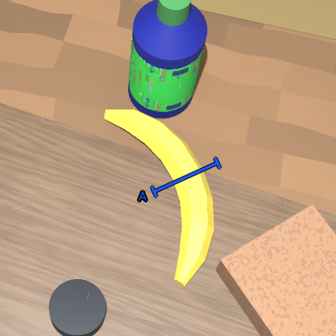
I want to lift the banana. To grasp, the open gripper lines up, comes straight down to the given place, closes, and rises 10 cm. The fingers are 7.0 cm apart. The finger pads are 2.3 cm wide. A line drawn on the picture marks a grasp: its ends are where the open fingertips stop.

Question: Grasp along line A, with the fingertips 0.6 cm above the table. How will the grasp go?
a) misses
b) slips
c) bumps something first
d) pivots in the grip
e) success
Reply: e
